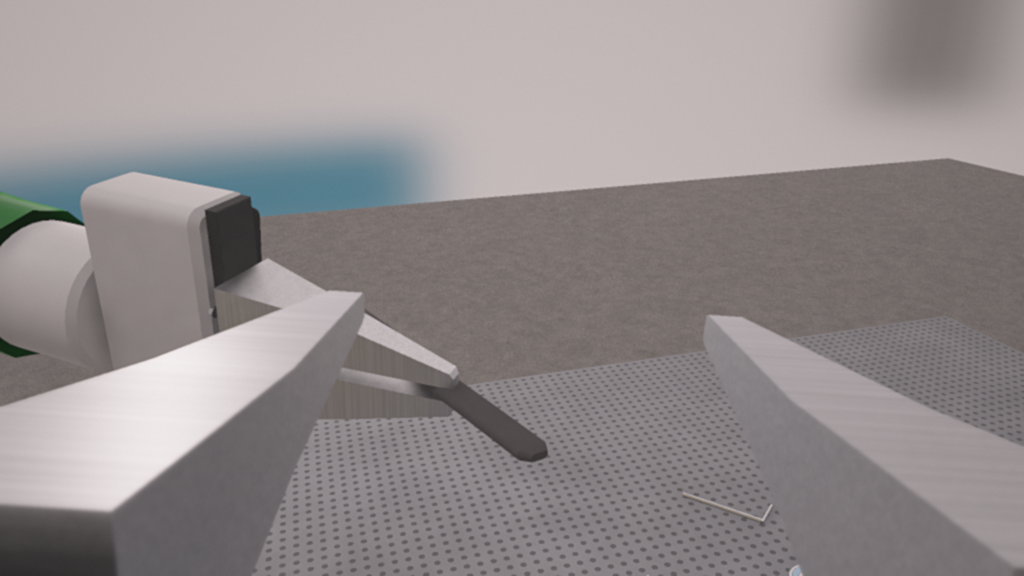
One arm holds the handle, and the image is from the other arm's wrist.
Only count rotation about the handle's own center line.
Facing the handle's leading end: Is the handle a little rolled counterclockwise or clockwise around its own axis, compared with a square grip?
clockwise
